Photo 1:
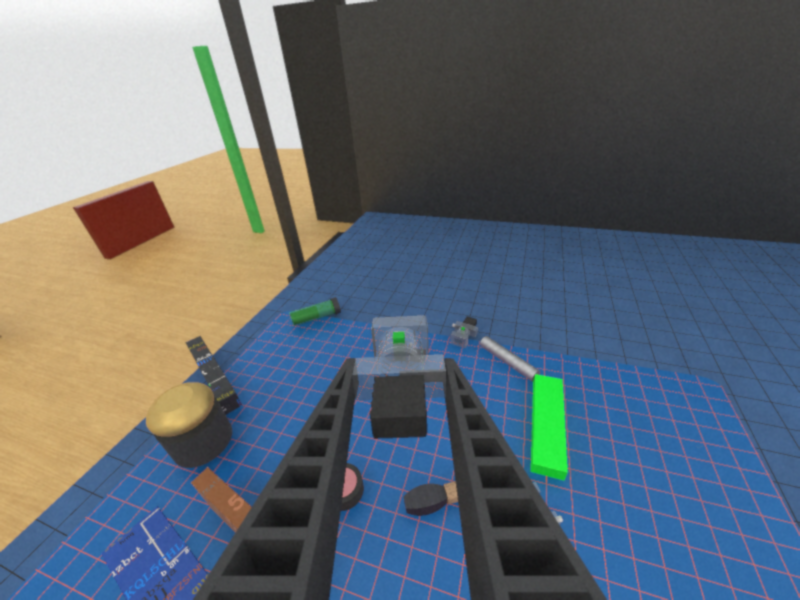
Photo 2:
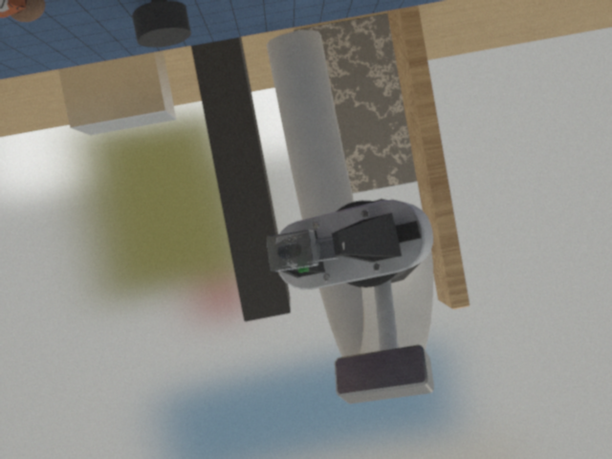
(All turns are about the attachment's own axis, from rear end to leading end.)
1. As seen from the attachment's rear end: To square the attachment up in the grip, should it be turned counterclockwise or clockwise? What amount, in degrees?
3 degrees clockwise
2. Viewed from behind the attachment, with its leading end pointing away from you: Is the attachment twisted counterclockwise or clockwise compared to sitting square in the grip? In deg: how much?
3 degrees counterclockwise
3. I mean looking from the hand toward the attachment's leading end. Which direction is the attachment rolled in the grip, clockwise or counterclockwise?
Counterclockwise
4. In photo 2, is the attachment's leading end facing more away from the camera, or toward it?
Toward
